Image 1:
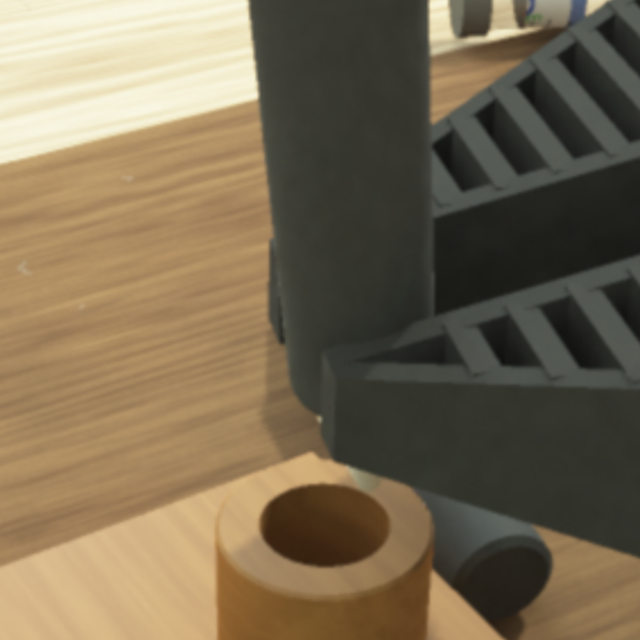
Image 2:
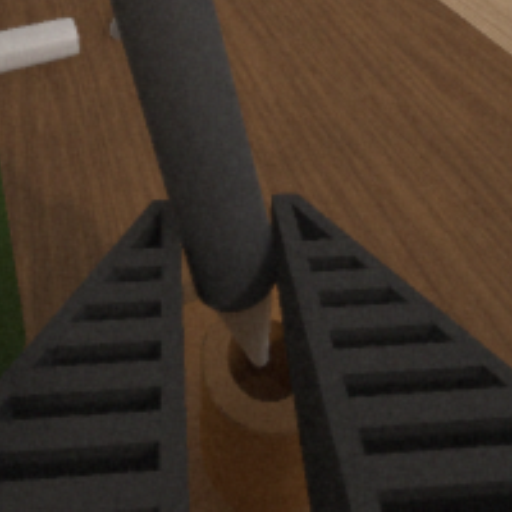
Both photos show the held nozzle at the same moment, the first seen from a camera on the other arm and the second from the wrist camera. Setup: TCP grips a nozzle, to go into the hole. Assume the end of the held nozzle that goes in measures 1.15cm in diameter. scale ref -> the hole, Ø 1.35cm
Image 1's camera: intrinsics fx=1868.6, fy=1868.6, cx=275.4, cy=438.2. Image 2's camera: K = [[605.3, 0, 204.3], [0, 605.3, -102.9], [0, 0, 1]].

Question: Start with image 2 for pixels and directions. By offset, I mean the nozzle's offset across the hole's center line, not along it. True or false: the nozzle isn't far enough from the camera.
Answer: True
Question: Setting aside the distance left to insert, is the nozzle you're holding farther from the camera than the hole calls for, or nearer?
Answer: Nearer
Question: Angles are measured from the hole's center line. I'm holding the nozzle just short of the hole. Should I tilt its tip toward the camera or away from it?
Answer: Away from the camera.
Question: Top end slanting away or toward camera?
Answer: away
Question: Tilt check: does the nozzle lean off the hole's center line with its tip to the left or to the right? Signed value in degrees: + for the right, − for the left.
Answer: +14.6
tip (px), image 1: [368, 482]
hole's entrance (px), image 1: [324, 524]
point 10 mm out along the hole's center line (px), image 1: [326, 446]
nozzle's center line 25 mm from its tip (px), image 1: [358, 315]
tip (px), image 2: [260, 359]
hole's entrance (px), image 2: [266, 357]
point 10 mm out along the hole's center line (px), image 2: [268, 317]
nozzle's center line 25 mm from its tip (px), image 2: [225, 233]
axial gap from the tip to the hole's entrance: 6 mm
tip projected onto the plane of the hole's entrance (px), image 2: [258, 383]
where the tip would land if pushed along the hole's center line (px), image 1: [366, 529]
